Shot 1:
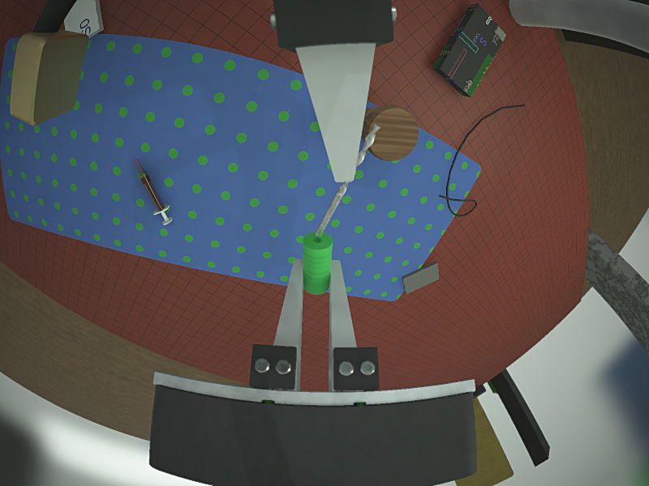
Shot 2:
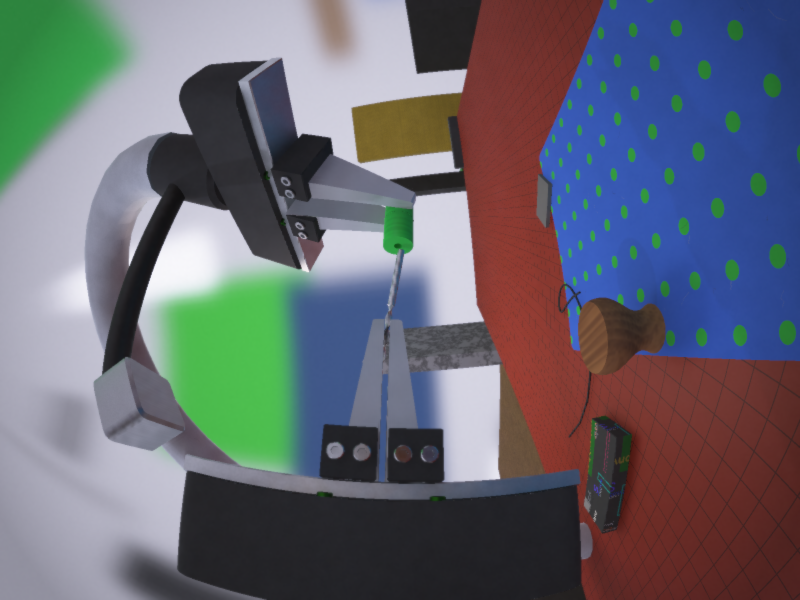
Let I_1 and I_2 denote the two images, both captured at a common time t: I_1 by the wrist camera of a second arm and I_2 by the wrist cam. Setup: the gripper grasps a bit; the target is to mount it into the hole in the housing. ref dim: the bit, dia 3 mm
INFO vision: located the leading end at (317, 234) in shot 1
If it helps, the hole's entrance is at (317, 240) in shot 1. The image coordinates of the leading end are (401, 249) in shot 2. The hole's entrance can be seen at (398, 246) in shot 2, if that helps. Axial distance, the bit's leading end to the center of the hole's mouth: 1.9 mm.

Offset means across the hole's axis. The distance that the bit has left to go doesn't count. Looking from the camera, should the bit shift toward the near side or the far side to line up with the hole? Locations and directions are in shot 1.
Near side
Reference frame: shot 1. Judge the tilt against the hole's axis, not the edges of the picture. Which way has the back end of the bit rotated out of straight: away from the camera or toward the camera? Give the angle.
Toward the camera, 8°
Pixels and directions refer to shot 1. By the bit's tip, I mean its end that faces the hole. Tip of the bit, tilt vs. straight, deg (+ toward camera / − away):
-8°
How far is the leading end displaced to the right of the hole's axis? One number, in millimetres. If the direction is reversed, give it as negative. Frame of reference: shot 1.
-0.1
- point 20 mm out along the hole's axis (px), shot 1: (318, 200)
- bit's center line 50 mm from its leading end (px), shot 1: (370, 137)
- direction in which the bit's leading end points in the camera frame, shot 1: [-0.37, 0.64, 0.68]
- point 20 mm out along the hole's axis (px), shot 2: (396, 286)
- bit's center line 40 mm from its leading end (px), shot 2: (384, 342)
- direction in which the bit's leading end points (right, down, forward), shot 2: [0.17, -0.98, 0.14]
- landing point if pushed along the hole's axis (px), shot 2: (401, 246)
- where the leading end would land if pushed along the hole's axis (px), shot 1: (317, 238)
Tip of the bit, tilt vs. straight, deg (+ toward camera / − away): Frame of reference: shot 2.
20°
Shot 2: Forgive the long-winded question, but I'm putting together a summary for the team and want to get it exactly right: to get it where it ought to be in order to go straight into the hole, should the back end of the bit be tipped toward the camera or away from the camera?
Toward
